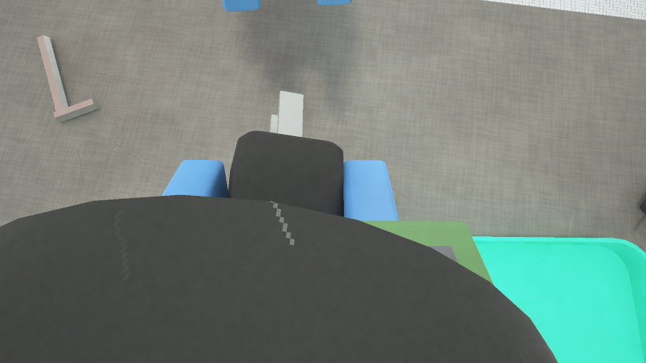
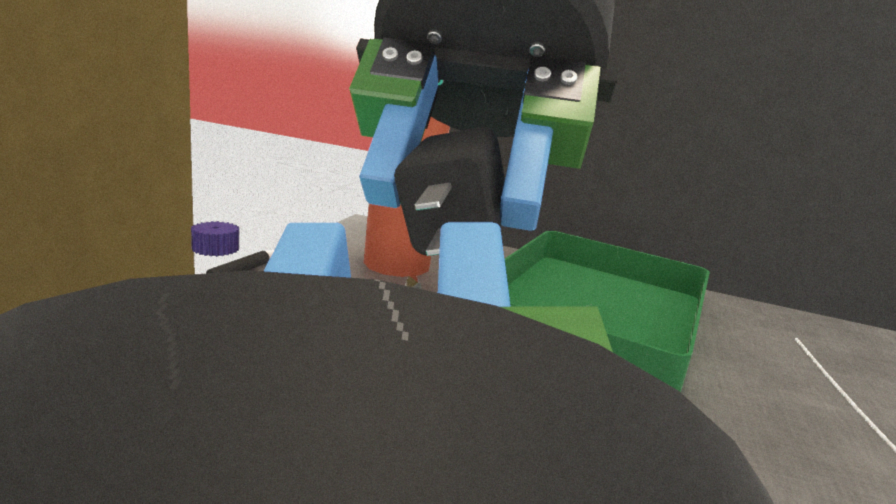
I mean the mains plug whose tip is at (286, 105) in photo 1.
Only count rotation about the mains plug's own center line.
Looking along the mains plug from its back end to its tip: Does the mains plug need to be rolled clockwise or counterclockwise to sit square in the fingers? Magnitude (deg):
counterclockwise, 17.9°
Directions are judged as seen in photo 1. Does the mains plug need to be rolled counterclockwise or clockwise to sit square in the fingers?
counterclockwise
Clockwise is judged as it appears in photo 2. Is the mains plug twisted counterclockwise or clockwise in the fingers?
counterclockwise
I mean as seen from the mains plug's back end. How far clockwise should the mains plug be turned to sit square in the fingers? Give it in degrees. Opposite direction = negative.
-17.9
